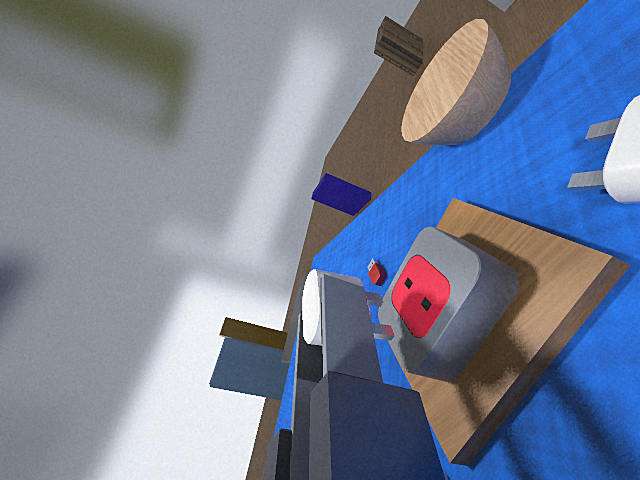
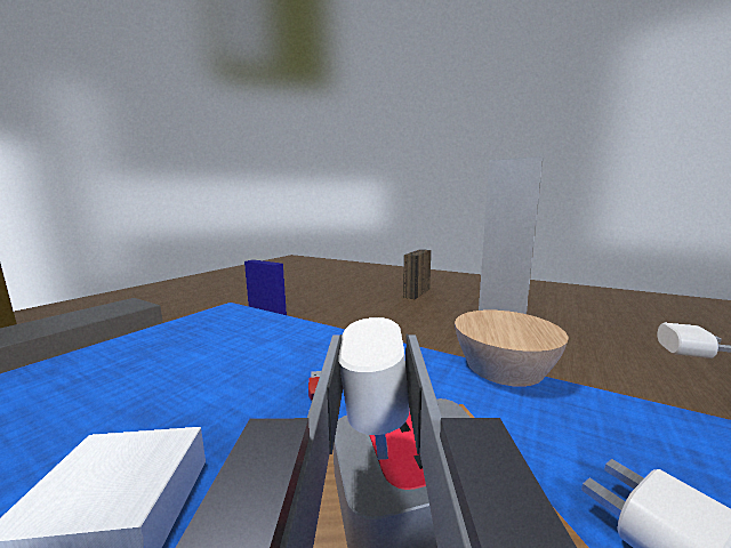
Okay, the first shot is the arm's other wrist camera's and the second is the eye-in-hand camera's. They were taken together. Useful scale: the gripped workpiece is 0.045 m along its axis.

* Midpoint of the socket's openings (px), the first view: [416, 292]
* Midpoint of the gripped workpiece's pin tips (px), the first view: [386, 315]
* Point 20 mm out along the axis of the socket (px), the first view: [386, 282]
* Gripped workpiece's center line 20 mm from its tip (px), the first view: [352, 310]
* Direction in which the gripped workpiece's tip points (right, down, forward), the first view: [0.94, 0.22, 0.25]
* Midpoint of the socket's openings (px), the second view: [412, 442]
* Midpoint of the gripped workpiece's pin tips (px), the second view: [382, 432]
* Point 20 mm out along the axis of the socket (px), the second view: [413, 404]
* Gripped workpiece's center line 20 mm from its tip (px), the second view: [377, 392]
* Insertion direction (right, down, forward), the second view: [0.01, 0.98, 0.22]
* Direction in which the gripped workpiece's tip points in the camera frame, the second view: [0.11, 0.96, 0.27]
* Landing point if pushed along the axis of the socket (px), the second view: [382, 459]
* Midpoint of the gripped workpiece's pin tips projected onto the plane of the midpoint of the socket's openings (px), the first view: [406, 322]
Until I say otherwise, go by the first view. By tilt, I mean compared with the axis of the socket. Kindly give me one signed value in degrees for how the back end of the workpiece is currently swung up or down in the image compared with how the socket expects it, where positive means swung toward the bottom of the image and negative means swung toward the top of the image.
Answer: +7°
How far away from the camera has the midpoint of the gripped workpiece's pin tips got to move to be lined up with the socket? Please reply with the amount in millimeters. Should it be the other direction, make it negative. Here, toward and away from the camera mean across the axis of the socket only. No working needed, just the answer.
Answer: -2
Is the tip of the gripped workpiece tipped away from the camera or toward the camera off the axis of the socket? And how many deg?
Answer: 1° toward
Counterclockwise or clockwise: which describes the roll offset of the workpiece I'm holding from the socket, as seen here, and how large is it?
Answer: Clockwise, 15°.
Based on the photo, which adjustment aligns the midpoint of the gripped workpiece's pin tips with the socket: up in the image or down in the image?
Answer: Up
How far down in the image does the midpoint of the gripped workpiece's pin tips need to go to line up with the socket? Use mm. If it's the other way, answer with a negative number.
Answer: -17
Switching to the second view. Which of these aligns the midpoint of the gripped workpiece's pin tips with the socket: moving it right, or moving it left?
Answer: Right
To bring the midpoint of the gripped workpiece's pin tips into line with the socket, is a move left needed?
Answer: No
